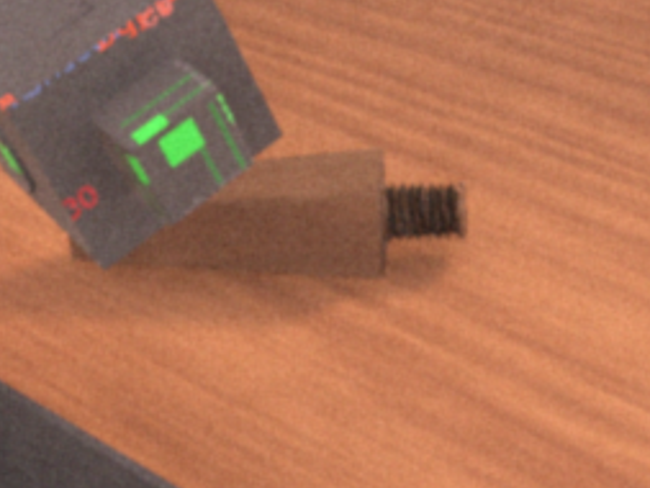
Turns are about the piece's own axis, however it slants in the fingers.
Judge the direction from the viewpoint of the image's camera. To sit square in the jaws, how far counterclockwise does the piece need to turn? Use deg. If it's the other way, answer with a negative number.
-19
